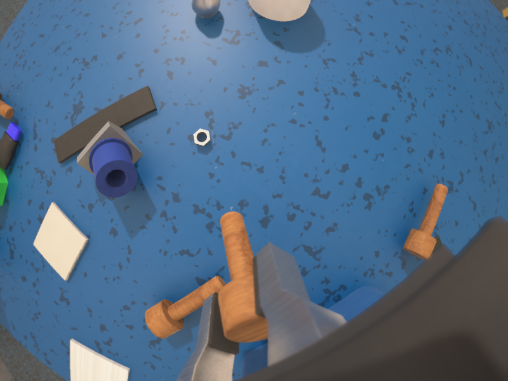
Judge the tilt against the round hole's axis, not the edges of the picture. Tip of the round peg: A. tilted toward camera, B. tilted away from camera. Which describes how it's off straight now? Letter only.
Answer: B

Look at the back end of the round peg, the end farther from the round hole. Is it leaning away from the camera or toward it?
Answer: Toward it

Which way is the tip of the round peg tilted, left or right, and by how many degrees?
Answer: Right, 20 degrees

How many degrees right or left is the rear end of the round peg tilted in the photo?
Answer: 20° left.

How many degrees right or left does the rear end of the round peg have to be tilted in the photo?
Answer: 20° right.

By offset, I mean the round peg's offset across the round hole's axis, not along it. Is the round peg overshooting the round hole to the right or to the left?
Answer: right

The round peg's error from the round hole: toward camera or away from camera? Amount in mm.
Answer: Away from camera, 15.1 mm.

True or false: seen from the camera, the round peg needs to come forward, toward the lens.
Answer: True

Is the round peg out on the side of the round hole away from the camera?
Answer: Yes
